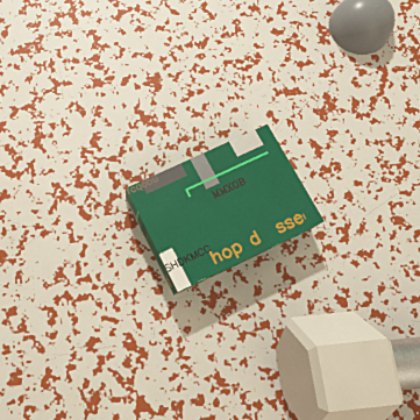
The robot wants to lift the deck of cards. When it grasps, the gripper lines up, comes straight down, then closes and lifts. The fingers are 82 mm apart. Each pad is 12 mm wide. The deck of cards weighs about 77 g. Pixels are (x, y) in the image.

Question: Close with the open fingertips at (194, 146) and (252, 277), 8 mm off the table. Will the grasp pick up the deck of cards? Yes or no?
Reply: Yes
